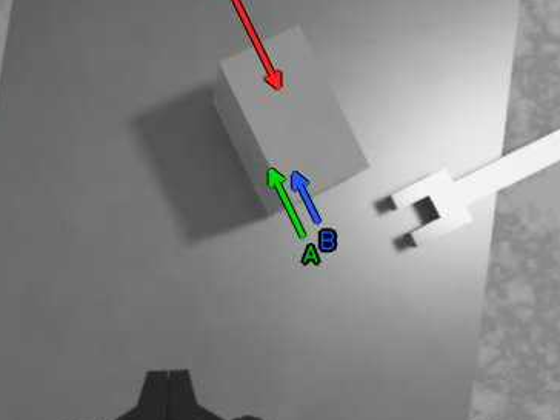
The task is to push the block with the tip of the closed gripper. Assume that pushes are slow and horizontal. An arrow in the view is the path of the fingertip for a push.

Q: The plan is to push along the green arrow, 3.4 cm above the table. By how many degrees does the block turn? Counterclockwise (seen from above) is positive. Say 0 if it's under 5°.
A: -18
